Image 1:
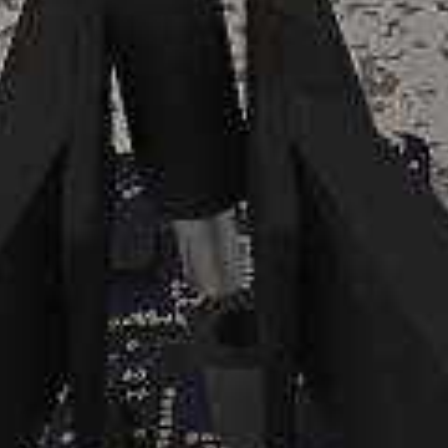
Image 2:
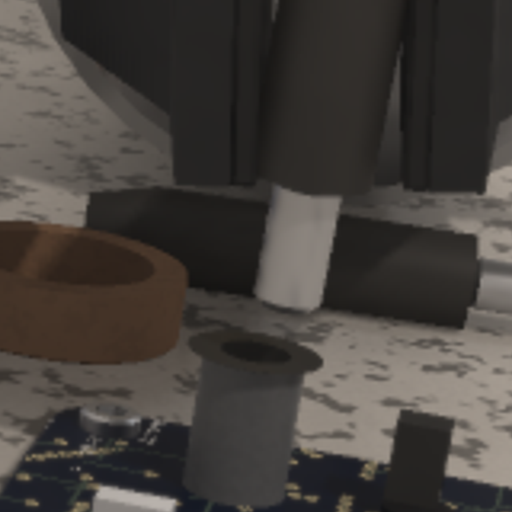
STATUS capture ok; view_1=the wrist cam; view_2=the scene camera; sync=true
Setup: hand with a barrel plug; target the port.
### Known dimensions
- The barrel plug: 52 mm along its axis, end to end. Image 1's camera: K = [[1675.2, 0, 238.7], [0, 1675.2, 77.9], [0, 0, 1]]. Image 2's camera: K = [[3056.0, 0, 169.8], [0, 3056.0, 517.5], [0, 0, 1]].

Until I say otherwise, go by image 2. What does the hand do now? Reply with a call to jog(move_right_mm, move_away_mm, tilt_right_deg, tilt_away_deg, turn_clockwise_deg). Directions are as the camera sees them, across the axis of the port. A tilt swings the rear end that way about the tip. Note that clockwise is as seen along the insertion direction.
jog(-1.8, 1.0, -1, 1, 0)
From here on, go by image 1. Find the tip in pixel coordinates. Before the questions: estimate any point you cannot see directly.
(217, 285)
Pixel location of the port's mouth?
(243, 327)
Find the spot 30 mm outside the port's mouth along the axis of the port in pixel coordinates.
(198, 51)
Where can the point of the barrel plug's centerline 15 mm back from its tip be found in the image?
(190, 150)
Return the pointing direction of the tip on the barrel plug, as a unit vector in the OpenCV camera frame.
[0.15, 0.85, 0.50]
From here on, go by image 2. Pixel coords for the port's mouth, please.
(255, 352)
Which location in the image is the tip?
(285, 307)
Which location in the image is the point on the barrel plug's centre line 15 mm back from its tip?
(319, 128)
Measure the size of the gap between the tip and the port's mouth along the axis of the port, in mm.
4.5 mm
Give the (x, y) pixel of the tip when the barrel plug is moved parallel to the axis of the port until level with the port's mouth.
(276, 359)
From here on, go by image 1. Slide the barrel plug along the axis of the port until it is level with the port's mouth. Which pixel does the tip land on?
(224, 323)
